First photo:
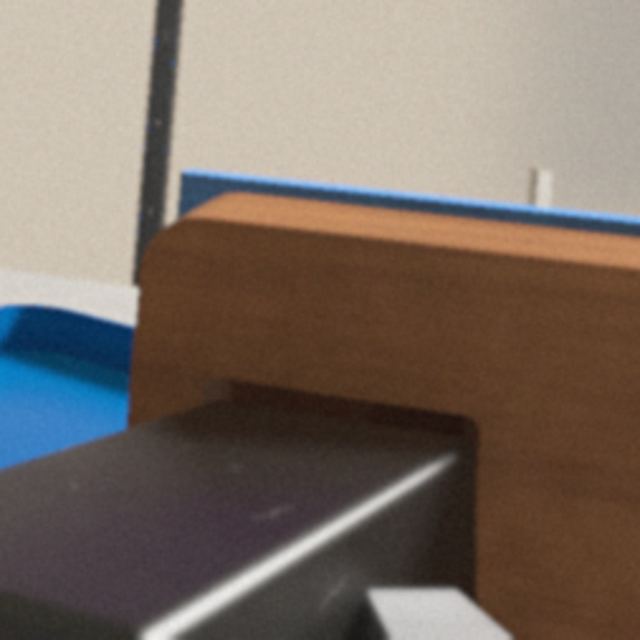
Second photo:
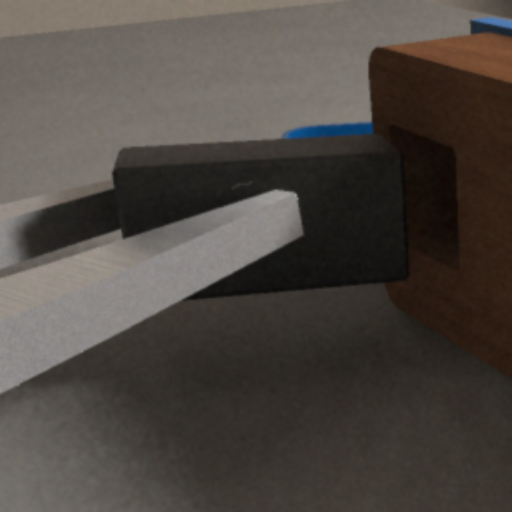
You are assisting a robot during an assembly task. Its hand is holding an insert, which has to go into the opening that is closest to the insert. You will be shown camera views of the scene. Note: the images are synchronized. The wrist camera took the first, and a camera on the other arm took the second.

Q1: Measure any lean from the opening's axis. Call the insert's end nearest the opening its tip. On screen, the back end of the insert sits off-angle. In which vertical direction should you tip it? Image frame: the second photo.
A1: Down
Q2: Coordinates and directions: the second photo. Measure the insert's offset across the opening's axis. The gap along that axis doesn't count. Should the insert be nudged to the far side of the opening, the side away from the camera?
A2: Yes
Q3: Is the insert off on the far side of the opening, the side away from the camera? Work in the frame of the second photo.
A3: No
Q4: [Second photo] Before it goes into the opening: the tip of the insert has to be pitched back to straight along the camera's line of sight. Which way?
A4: Away from the lens
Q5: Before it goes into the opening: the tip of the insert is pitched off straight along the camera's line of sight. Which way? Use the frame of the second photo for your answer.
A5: Toward the lens
